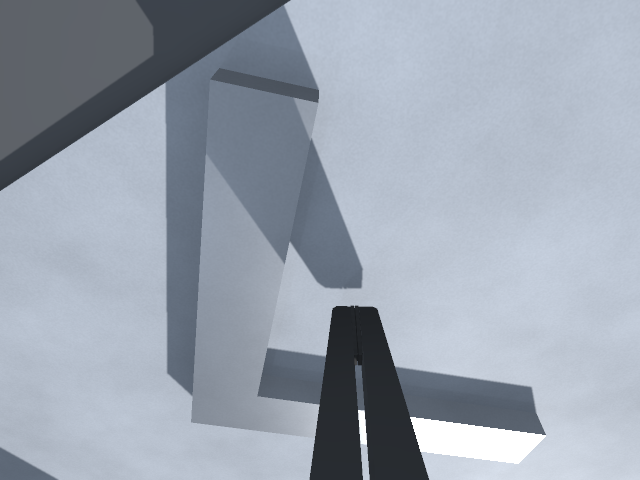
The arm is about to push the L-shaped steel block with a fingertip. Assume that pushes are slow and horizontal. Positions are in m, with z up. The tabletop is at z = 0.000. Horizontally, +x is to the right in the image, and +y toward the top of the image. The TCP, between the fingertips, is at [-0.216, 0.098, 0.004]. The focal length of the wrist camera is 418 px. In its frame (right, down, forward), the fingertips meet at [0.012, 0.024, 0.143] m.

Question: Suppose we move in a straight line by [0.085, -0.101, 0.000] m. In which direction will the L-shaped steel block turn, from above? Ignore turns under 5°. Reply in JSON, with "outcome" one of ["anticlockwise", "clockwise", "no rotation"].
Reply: {"outcome": "clockwise"}
